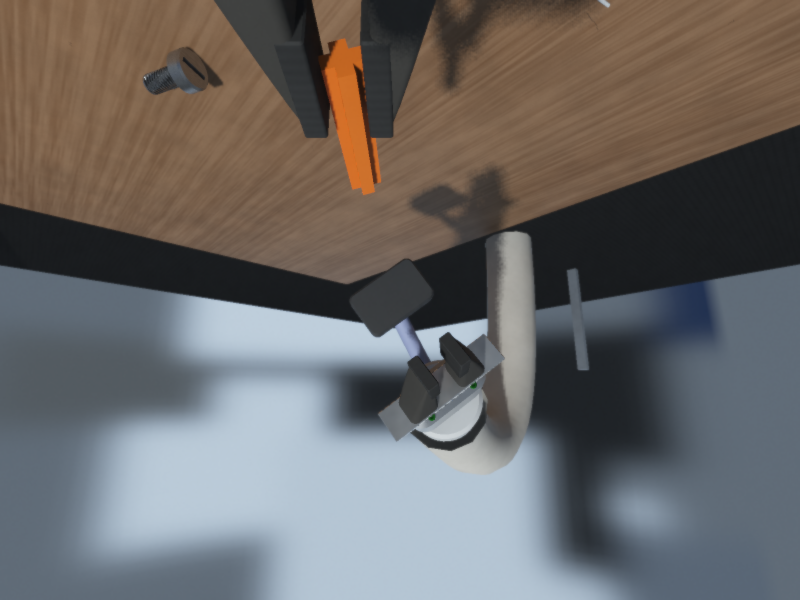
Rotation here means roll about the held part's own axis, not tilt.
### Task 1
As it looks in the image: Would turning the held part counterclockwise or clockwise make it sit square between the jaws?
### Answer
Clockwise
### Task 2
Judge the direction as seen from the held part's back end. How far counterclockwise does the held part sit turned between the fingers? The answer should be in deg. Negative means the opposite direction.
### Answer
16
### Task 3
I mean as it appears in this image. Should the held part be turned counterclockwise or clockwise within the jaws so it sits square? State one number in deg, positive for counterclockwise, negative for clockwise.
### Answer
-16
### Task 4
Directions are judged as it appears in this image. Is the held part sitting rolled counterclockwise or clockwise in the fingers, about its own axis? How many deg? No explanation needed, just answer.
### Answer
Counterclockwise, 16°
